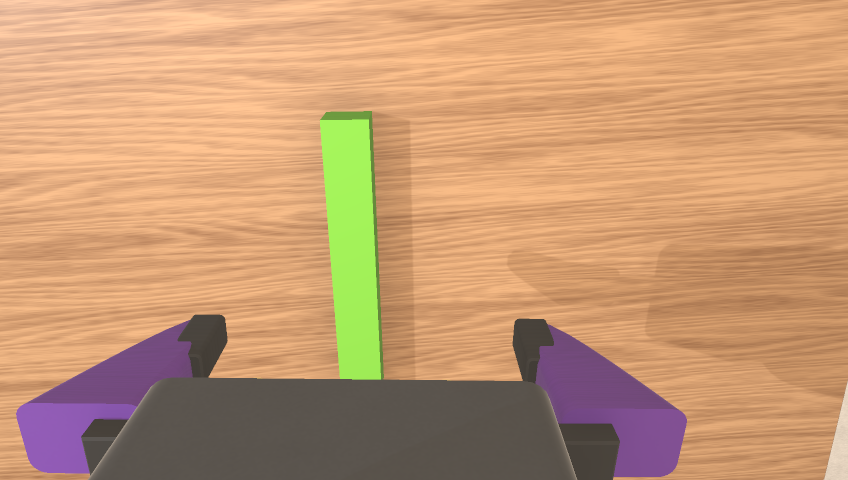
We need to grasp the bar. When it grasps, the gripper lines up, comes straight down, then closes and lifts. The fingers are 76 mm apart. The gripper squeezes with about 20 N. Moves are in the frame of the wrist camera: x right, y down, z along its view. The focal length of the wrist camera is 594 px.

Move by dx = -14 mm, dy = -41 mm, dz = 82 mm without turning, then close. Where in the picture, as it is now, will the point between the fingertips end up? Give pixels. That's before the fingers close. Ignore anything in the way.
(353, 199)

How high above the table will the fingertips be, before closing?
23 mm

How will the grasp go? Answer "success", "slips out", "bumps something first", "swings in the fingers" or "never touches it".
never touches it

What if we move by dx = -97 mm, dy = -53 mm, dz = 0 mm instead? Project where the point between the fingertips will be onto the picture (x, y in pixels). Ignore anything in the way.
(6, 132)

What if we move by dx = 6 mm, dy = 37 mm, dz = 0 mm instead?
(394, 470)

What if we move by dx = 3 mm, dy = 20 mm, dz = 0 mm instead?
(383, 405)

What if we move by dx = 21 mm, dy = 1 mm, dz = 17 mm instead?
(448, 323)

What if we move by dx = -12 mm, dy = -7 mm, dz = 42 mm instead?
(347, 290)

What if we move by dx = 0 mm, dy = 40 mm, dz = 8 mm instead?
(373, 469)

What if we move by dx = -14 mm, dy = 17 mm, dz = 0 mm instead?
(320, 394)

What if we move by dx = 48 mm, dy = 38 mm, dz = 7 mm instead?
(545, 464)
